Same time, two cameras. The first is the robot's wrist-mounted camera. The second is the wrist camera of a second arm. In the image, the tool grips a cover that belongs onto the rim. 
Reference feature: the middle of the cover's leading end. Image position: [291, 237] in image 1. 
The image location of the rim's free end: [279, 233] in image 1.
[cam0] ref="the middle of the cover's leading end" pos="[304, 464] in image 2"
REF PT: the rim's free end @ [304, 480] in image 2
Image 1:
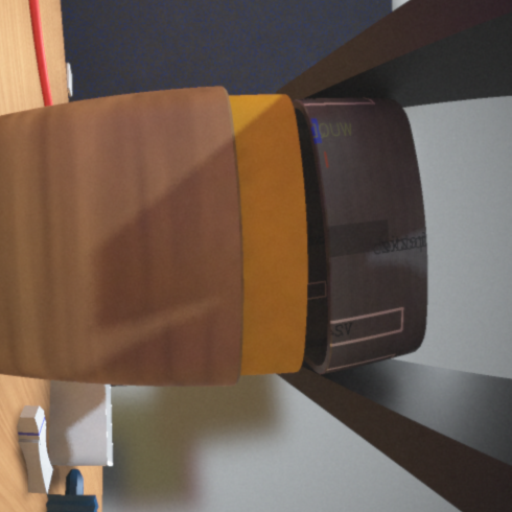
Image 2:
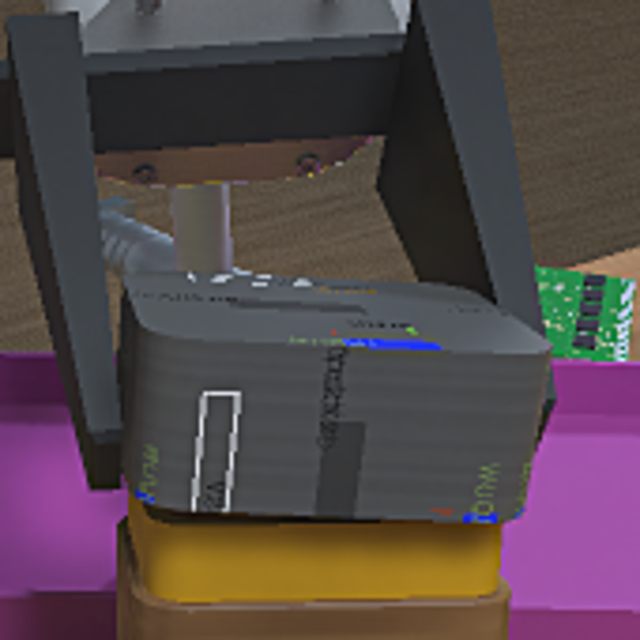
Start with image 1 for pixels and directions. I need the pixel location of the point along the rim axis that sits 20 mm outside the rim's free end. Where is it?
[354, 229]
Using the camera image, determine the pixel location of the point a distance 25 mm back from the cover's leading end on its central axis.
[373, 227]
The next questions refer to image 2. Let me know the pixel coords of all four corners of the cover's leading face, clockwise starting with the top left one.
[108, 412], [445, 426], [541, 526], [130, 510]
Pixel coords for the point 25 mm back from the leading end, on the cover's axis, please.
[322, 310]
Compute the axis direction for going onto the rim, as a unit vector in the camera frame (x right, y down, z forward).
[0.01, 0.97, 0.26]
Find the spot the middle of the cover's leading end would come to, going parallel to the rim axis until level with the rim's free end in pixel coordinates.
[303, 491]
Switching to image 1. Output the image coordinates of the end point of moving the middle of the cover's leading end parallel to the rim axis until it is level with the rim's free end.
[274, 238]
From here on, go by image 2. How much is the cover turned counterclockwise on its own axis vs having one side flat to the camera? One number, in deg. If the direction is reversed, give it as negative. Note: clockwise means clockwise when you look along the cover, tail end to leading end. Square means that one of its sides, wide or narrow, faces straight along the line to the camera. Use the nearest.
14
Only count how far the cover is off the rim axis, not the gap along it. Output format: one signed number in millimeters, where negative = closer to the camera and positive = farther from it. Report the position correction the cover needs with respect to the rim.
6
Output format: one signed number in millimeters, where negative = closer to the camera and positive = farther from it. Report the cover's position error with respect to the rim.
-6
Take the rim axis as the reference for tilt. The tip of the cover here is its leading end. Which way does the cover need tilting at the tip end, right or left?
Right
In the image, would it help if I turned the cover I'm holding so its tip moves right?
Yes
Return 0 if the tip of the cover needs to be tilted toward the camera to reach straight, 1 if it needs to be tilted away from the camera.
0
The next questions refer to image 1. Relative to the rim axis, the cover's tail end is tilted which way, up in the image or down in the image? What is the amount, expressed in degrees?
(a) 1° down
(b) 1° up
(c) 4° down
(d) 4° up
d
